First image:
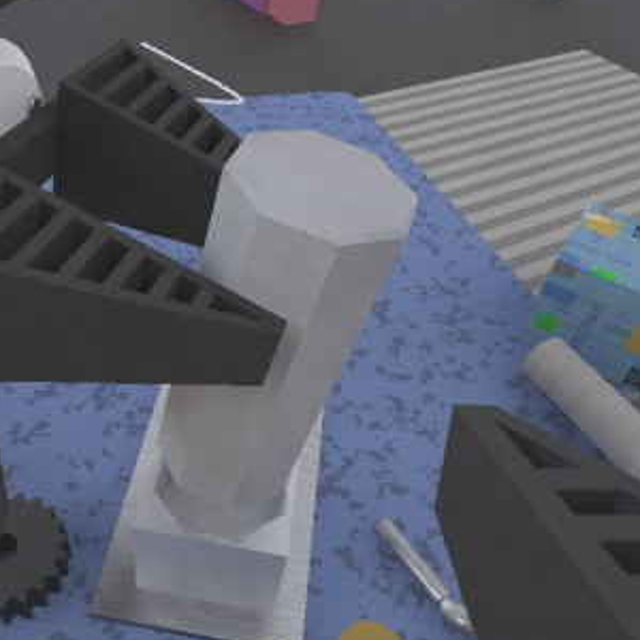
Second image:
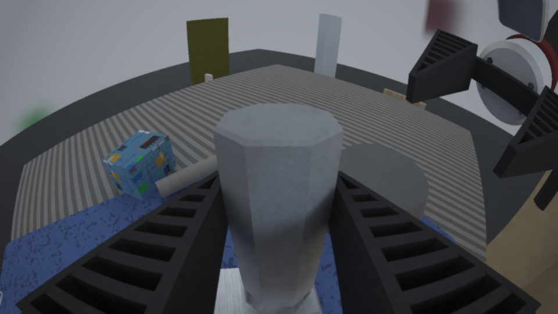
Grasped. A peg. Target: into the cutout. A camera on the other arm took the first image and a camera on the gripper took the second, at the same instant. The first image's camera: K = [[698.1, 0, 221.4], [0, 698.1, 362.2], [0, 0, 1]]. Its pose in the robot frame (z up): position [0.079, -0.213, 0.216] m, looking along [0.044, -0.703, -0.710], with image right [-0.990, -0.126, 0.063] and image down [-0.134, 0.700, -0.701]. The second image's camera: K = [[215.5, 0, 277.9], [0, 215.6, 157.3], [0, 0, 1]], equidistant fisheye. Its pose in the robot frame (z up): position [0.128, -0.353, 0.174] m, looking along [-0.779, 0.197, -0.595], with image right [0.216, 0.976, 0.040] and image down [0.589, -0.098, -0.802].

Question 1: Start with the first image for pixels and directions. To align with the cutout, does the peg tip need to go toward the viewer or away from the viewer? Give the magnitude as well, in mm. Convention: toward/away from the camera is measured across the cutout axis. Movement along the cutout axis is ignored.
0.5 mm away
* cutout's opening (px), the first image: [222, 478]
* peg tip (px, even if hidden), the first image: [225, 450]
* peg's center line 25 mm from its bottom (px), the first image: [245, 395]
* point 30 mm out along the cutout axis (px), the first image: [230, 414]
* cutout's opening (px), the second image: [276, 285]
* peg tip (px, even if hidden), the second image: [278, 278]
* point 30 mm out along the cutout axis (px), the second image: [278, 267]
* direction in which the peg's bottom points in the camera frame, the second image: [0.00, 0.88, 0.47]
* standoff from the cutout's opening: 14.3 mm
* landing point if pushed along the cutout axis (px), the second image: [277, 285]
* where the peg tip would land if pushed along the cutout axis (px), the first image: [222, 479]
